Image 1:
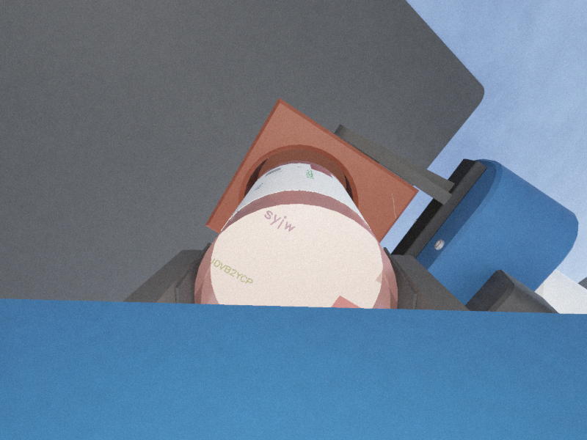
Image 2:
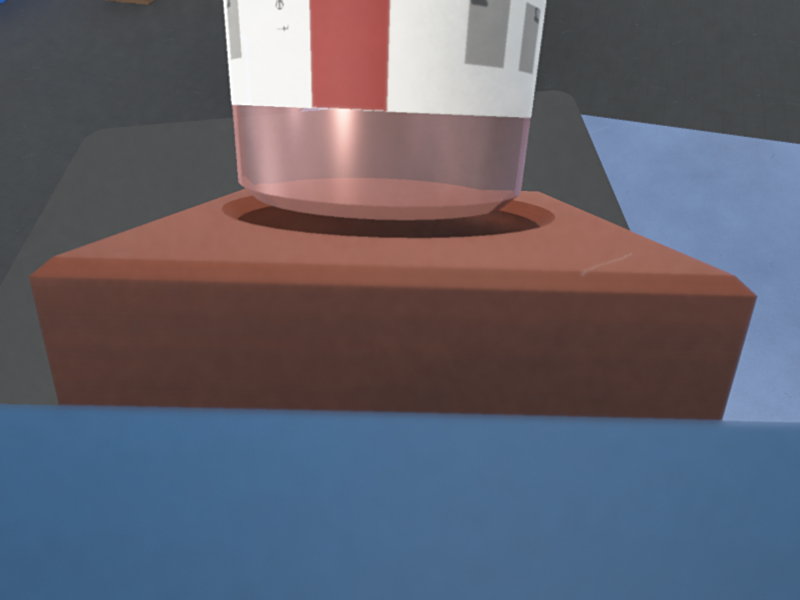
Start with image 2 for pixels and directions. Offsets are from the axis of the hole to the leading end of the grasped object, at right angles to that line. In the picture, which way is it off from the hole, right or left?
left
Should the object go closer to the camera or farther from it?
Farther
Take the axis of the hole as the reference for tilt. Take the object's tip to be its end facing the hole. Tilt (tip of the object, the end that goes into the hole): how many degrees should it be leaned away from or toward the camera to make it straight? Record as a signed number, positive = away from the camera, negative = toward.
-2°
